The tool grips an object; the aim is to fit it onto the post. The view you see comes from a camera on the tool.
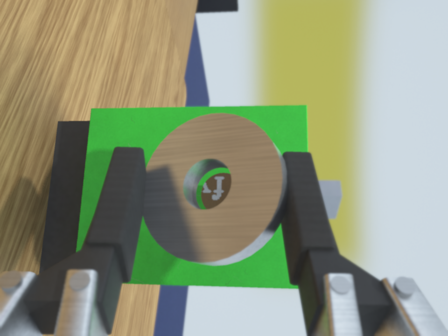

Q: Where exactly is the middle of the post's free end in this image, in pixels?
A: (222, 194)
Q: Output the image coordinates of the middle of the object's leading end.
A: (218, 191)
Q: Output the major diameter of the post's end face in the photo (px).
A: 44
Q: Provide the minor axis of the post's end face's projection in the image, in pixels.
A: 43
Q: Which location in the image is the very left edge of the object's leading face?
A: (155, 197)
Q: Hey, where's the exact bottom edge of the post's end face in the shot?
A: (222, 216)
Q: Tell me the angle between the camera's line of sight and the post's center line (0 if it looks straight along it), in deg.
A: 11.1
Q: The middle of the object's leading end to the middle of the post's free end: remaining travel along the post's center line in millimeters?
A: Hard to tell when looking along the axis: roughly 6 to 21 mm. A side view would help.
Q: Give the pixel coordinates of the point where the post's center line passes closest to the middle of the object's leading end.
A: (218, 187)
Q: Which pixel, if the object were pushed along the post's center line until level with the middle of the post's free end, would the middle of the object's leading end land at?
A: (222, 197)
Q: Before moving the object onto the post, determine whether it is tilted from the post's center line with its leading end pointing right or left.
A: right
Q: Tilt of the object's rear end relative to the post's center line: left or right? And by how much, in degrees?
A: 16.2 degrees left
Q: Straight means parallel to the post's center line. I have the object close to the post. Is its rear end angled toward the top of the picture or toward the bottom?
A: Top
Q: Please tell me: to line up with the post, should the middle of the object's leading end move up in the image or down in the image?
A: up
